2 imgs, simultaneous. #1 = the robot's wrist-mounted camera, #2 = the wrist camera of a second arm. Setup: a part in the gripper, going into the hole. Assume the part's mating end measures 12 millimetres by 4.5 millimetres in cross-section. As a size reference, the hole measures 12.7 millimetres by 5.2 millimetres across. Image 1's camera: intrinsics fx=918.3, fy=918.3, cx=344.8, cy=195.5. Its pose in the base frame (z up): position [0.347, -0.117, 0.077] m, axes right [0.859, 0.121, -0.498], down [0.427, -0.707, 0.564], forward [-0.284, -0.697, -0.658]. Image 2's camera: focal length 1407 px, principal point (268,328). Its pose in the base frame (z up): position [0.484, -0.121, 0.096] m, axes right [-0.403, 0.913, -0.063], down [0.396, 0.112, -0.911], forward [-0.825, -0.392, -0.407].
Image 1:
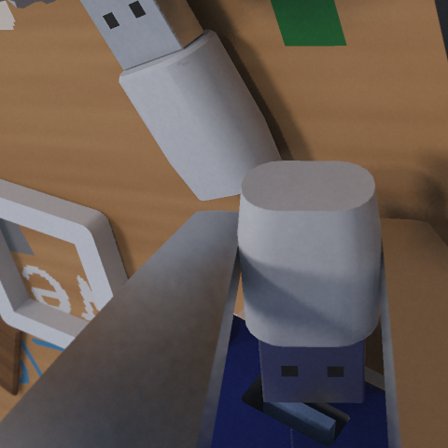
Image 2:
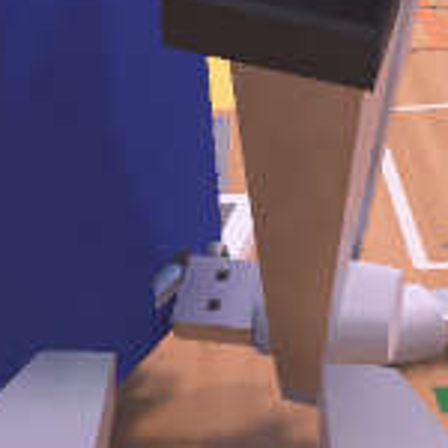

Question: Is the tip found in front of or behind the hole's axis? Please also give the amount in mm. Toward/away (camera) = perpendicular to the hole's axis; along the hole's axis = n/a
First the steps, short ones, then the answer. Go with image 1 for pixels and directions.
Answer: Image 1: tip at (314,389), hole at (295,408)
Image 2: tip at (182,296), hole at (172,276)
Let g be the gap along the axis, d the offset away from image 1's camera, and s the offset to the right in image 1
s ≈ 2.2 mm
In image 1 it looks 2.2 mm out along the axis: 0.57 g + 0.82 d - 0.01 s = 2.2
In image 2 it looks 1.5 mm out along the axis: 0.92 g + 0.32 d - 0.24 s = 1.5
Solving: g = 1.7 mm, d = 1.6 mm
Answer: Behind, 1.6 mm

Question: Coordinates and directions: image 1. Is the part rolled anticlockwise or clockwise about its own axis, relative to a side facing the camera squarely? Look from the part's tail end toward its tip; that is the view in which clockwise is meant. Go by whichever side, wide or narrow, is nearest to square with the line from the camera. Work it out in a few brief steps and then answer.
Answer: Across its tip, its midline runs from (264,389) to (364,389)
Square to the camera, that would run from (264,391) to (364,387)
So it's rolled about 3° clockwise
Answer: Clockwise

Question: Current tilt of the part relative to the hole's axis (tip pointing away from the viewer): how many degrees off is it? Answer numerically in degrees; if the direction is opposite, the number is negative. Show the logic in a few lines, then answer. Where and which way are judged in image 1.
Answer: Tip at (314,389)
30 mm back along its center line: (308,190)
If it were straight, that would be at (324,208)
The difference has a component of 18.0 px away from the viewer
At about 6.81 px/mm, that's 18.0 / 6.81 = 2.6 mm
Its tail end leans asin(2.6 / 30) = 5° that way, so its tip points toward the viewer
Answer: -5

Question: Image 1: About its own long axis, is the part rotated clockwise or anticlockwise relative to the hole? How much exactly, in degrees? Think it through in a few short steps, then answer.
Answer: Across its tip, its midline runs from (264,389) to (364,389)
Matched to the hole, that would run from (272,370) to (357,408)
So it's rolled about 29° anticlockwise
Answer: Anticlockwise, 29°

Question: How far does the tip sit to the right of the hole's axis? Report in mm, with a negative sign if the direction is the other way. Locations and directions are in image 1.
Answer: 2.2

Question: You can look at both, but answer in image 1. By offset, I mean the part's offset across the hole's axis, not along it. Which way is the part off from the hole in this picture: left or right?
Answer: right
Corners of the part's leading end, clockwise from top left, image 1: (266,374), (363,375), (364,404), (263,403)
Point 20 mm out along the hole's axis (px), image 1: (298,298)
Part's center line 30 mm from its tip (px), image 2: (391,314)
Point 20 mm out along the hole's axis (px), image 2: (306,286)
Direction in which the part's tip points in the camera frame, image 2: [-0.97, -0.09, 0.23]
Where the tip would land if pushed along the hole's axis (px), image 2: (171,295)
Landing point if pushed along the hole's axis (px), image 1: (313,397)
